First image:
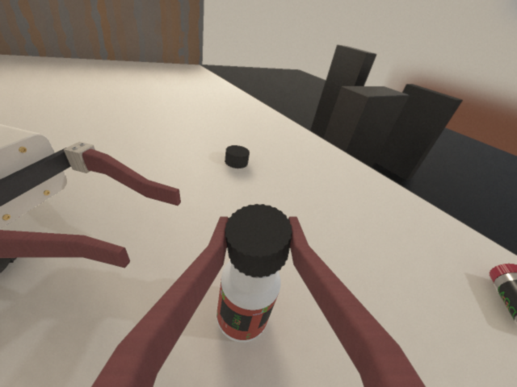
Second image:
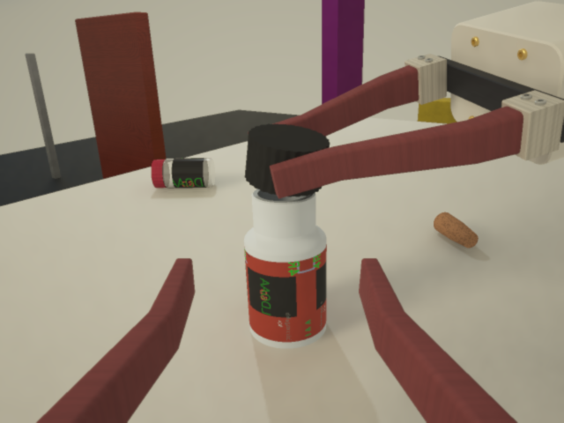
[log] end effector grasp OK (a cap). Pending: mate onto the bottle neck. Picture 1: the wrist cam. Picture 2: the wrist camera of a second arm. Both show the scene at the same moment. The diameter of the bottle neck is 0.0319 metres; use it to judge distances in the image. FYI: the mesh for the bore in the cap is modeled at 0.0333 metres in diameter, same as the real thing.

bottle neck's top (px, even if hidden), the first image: (257, 256)
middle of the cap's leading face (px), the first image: (258, 249)
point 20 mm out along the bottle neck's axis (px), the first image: (262, 235)
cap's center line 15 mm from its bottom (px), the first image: (258, 235)
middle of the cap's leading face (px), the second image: (283, 179)
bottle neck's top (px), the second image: (283, 192)
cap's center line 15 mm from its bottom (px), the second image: (287, 150)
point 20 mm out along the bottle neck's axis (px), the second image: (282, 152)
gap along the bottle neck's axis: 7 mm
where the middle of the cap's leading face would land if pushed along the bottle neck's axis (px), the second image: (284, 192)
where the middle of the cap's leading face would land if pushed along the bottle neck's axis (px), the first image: (256, 256)

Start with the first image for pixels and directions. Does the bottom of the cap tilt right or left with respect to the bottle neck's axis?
right

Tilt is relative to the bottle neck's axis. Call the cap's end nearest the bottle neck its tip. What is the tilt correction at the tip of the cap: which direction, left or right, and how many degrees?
Left, 8°

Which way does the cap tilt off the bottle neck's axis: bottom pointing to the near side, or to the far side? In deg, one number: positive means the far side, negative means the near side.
8

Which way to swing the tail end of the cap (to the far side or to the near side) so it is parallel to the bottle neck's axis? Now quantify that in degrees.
8 degrees to the far side

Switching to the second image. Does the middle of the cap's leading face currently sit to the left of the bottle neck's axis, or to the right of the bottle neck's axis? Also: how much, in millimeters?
0 mm

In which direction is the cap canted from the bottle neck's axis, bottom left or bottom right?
left
